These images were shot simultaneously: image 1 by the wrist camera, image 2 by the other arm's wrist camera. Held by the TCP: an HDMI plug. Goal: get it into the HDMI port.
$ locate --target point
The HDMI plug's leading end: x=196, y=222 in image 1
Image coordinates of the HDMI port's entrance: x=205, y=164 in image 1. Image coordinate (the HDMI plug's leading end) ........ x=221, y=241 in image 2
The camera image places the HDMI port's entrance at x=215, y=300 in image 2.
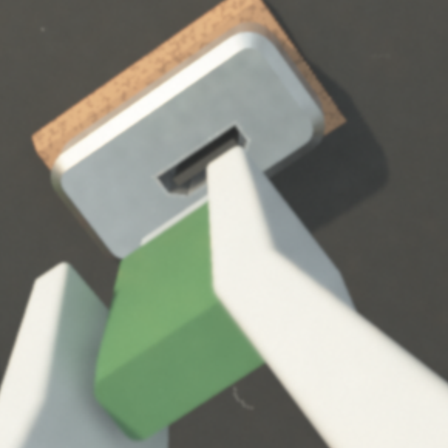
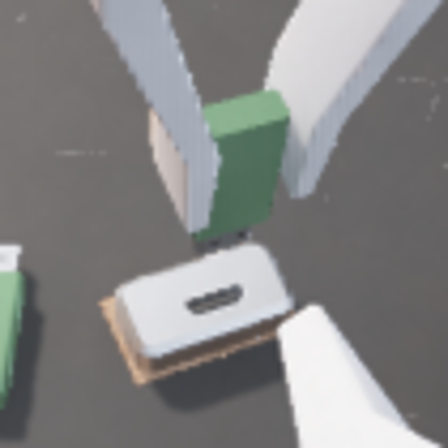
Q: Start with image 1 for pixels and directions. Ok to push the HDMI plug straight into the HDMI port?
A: Yes. It's lined up and straight, so slide it straight in.

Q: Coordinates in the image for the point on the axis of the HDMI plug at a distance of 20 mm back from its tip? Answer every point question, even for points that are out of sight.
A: x=191, y=278

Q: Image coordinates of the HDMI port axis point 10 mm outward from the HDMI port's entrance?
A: x=201, y=185

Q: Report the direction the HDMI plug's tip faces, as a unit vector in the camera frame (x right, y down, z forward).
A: [0.03, -0.23, 0.97]

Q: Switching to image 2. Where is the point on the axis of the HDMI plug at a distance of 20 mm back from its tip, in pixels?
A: x=231, y=186

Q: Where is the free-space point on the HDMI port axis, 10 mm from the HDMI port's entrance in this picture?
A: x=217, y=278

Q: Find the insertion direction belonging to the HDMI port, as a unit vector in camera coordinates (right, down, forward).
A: [-0.03, 0.51, 0.86]

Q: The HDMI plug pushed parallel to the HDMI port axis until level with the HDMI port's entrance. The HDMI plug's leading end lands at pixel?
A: x=216, y=301

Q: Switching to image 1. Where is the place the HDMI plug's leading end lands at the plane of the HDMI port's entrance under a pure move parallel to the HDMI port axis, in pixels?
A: x=206, y=164

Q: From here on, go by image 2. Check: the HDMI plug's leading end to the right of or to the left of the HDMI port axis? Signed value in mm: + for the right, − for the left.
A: 0
